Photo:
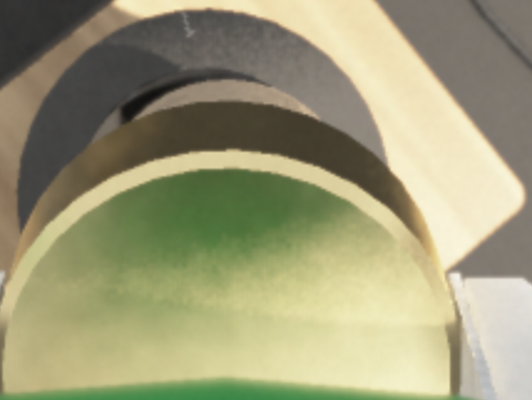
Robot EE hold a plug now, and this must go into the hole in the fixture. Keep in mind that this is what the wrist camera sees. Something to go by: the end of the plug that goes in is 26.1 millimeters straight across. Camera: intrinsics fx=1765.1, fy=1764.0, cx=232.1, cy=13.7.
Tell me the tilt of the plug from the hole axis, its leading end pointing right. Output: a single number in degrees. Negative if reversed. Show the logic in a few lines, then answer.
Leading end at [227, 197]
30 mm back along its center line: [226, 332]
If it were straight, that would be at [257, 203]
The difference has a component of 28.8 px left
At about 12.29 px/mm, that's 28.8 / 12.29 = 2.3 mm
Its back end leans asin(2.3 / 30) = 4° that way, so its leading end points right
Answer: 4

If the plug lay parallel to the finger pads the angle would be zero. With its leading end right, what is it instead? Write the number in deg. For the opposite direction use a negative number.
0

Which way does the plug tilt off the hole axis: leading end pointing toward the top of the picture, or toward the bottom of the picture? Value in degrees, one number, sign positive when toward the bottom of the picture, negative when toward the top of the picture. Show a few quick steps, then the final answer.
Leading end at [227, 197]
30 mm back along its center line: [226, 332]
If it were straight, that would be at [257, 203]
The difference has a component of 130.7 px toward the bottom of the picture
At about 12.44 px/mm, that's 130.7 / 12.44 = 10.5 mm
Its back end leans asin(10.5 / 30) = 20° that way, so its leading end points toward the top of the picture
Answer: -20

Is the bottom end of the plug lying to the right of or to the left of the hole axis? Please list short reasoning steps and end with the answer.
Leading end at [227, 197], hole at [205, 194]
Gap along the axis ≈ 13.9 mm
Pushed straight in, it lands at [216, 195]
Its miss has a component of 10.5 px right
Scale that way ≈ 9.46 px/mm
Offset = 10.5 / 9.46 = 1.1 mm
Answer: Right
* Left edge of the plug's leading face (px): [103, 194]
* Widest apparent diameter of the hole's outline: 256 px
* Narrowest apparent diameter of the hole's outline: 252 px
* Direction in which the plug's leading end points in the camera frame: [0.00, -0.27, 0.96]
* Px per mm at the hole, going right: 9.5
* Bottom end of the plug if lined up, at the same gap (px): [215, 197]
